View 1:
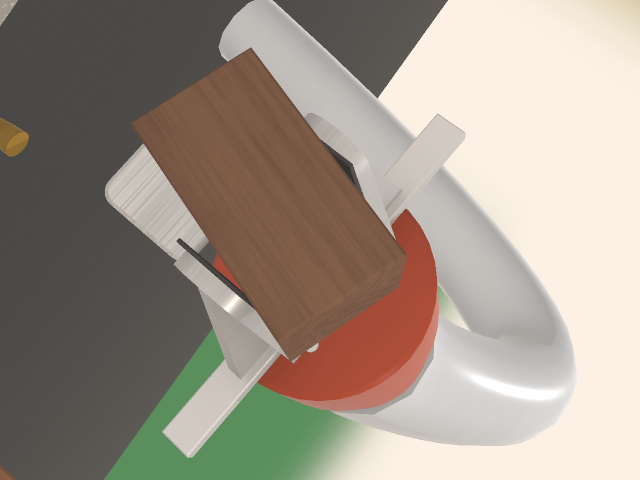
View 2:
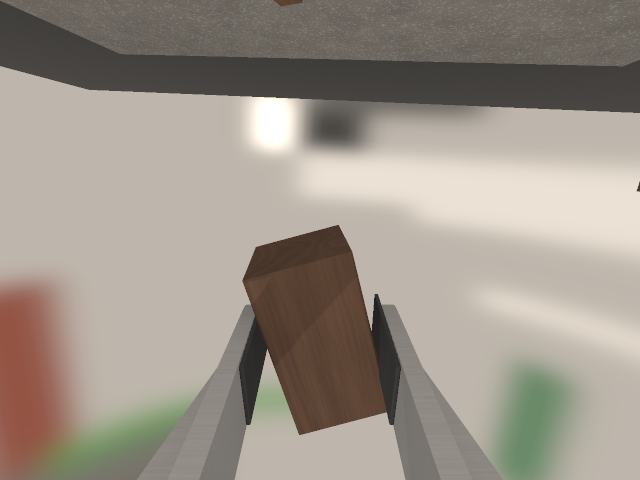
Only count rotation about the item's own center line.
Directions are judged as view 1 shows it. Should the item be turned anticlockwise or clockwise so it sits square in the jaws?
Anticlockwise
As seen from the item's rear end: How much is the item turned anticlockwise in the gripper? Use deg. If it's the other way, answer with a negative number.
14
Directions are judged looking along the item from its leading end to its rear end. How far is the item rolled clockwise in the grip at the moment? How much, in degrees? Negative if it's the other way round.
14
